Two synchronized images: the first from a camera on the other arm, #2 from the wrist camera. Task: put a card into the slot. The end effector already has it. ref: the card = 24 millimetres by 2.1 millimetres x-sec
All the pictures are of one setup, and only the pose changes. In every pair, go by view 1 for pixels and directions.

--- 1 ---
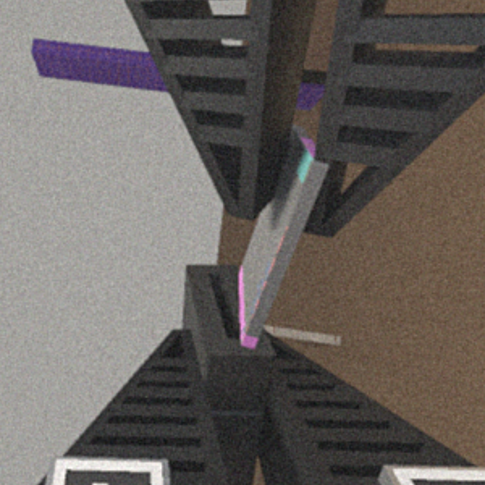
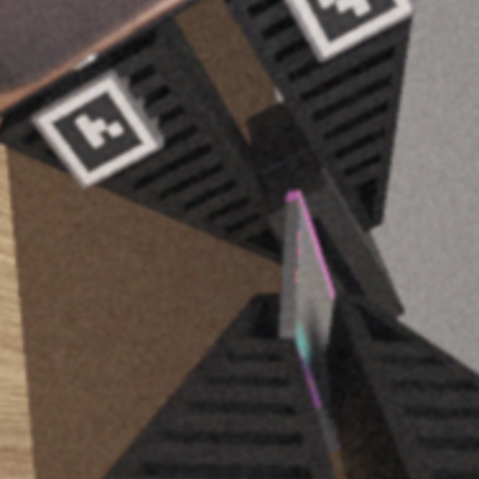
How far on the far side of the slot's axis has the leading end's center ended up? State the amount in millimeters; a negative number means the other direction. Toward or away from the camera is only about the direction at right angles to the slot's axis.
-12
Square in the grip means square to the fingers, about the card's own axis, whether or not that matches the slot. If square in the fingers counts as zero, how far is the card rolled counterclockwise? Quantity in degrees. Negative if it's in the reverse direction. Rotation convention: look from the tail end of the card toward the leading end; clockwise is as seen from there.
21

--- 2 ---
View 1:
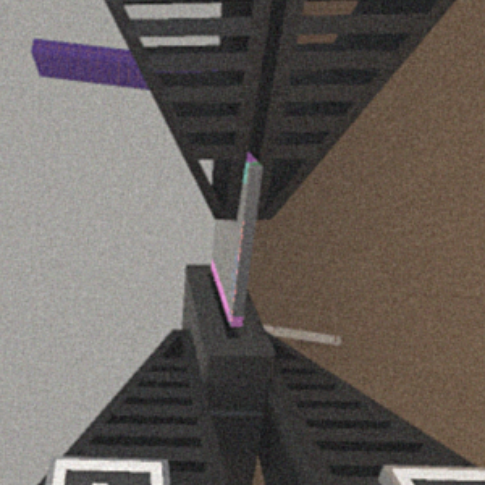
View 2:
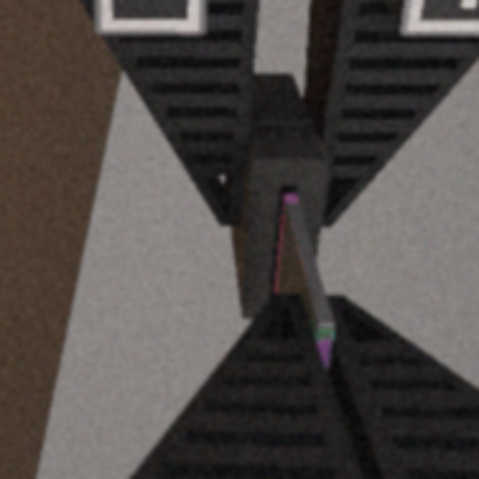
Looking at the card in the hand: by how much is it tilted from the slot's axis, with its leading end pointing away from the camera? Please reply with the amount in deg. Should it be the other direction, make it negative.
0
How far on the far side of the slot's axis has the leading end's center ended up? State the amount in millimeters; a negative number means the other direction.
0
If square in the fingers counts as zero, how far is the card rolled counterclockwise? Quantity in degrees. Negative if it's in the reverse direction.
0
